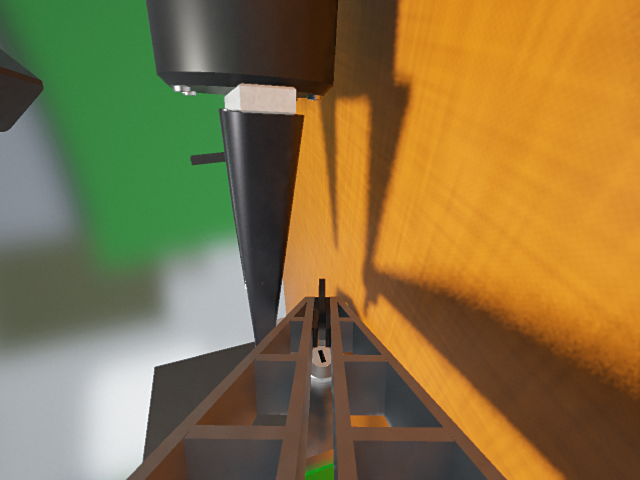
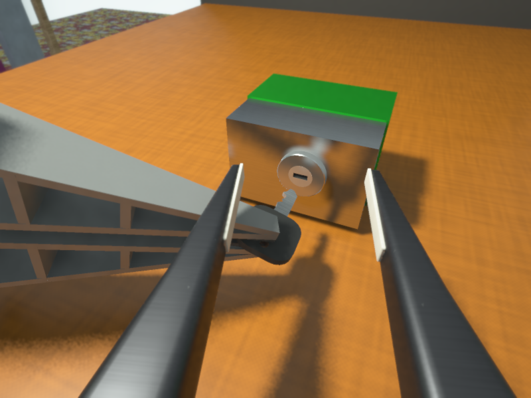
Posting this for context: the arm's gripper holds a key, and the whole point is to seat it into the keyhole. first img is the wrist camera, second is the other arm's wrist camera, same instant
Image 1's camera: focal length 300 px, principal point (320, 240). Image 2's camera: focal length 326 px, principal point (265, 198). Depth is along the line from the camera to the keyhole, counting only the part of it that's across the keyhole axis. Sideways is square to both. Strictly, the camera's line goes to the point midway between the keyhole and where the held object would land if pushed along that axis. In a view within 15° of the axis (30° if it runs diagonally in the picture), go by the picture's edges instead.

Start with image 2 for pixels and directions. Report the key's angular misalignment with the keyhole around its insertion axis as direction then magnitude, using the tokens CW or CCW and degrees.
CW 18
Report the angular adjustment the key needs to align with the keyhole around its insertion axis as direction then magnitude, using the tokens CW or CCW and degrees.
CCW 18
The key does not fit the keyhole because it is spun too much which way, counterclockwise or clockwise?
clockwise
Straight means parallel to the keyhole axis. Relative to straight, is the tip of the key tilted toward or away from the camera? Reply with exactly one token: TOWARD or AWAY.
AWAY
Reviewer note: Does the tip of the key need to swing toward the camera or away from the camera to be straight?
The tip needs to swing 2° toward the camera.
